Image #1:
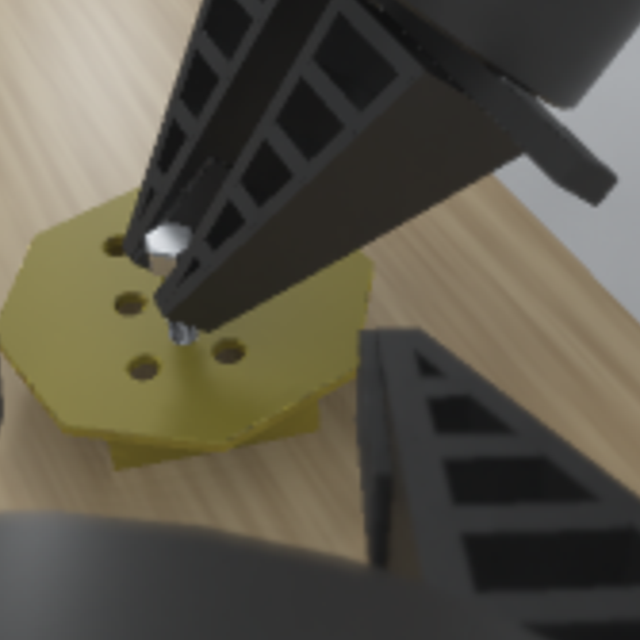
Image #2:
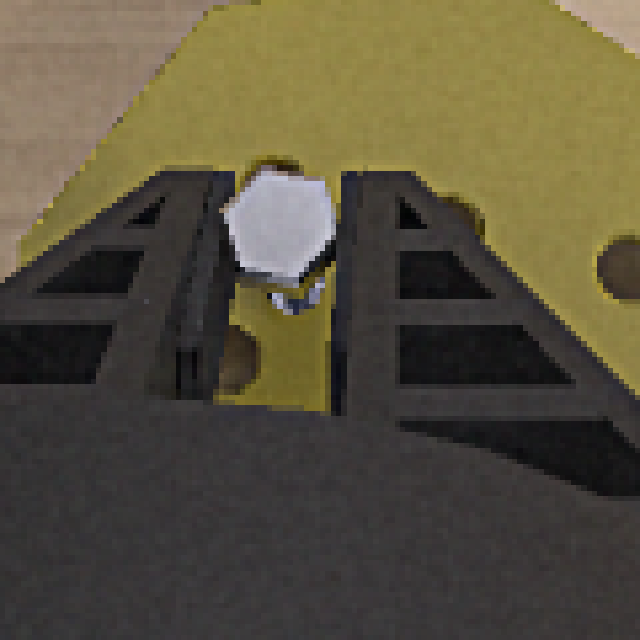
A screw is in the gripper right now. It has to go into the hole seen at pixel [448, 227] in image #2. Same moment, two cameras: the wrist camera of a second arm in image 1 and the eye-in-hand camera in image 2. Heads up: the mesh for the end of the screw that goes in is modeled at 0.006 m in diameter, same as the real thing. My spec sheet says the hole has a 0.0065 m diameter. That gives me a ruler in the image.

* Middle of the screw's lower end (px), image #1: (184, 335)
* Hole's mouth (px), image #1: (130, 303)
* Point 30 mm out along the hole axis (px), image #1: (111, 192)
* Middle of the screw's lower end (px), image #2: (294, 283)
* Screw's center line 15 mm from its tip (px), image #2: (286, 251)
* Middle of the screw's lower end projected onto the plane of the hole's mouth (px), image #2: (295, 286)
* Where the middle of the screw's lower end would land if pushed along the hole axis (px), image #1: (184, 341)
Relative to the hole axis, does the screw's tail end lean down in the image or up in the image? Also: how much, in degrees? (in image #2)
0.2° down
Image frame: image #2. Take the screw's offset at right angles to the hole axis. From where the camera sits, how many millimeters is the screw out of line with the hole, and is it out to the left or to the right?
15 mm, to the left
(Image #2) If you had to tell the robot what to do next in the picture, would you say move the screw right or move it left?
I'd say move it right.
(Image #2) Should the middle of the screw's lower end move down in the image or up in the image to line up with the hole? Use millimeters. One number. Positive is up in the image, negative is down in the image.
6
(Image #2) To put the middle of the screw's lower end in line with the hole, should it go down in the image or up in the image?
Up
